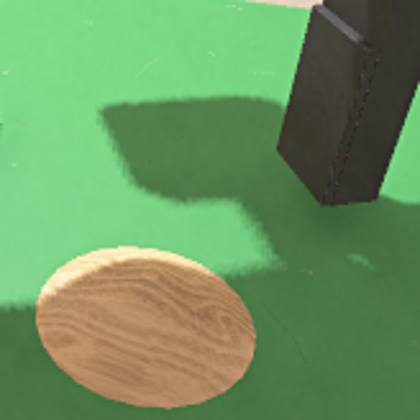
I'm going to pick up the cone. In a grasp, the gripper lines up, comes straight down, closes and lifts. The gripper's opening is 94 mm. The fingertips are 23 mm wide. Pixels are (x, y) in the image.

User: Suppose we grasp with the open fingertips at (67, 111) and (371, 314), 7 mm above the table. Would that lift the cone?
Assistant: No
